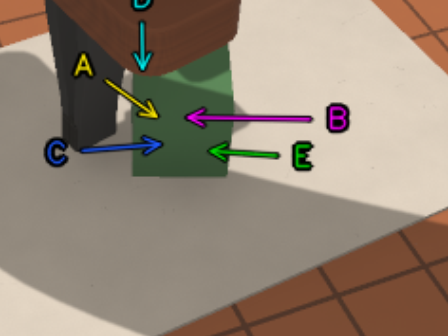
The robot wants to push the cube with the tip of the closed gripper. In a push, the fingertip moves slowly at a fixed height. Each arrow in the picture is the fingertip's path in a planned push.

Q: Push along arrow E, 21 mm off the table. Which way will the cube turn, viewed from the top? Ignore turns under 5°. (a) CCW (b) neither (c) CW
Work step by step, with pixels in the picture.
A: The push goes from (277, 155) to (210, 150).
In the picture, it goes mostly left.
The center of mass is at (180, 109). Projected to the push's height, it's at (179, 115).
The push's line passes below the center of mass.
Pushing left, below the center of mass, turns it clockwise.
Answer: c
